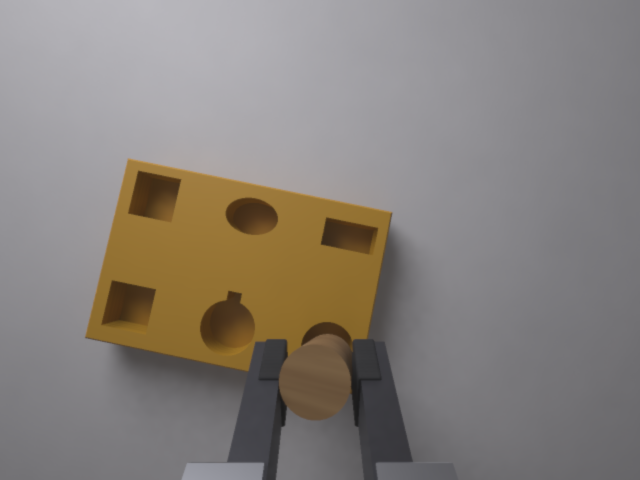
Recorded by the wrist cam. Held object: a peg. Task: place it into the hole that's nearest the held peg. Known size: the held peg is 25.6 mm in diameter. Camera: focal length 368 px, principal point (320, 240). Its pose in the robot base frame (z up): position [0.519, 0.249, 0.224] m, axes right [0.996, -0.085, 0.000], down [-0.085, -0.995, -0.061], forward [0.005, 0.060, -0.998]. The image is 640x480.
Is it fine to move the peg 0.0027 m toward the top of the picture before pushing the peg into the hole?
No. Swing the peg's rear end 6° right and 7° toward the bottom of the picture, pivoting on its leading end. Then make that move, and push it straight in.
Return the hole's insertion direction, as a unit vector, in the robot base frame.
[0.00, 0.00, -1.00]
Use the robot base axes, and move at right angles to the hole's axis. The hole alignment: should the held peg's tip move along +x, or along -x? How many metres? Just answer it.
+x, 0.0001 m
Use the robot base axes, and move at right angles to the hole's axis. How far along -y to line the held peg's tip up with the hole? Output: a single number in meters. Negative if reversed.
-0.0027
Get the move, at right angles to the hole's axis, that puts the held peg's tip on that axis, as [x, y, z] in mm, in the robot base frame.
[0.1, 2.7, 0.0]
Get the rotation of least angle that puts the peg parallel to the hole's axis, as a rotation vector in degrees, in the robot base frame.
[7, 6, 0]
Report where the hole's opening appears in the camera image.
(327, 348)
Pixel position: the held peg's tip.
(327, 360)
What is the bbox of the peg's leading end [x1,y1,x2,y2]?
[302, 334, 353, 387]
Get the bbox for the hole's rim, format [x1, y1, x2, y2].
[300, 321, 353, 375]
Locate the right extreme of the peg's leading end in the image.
(353, 361)
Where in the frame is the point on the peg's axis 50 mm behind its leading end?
(315, 380)
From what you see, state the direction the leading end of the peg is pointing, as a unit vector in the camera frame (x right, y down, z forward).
[0.11, 0.18, 0.98]
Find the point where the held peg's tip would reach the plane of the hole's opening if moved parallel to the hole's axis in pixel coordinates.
(327, 353)
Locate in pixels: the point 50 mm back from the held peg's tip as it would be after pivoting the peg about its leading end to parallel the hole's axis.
(330, 397)
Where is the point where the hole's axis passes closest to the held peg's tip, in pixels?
(327, 355)
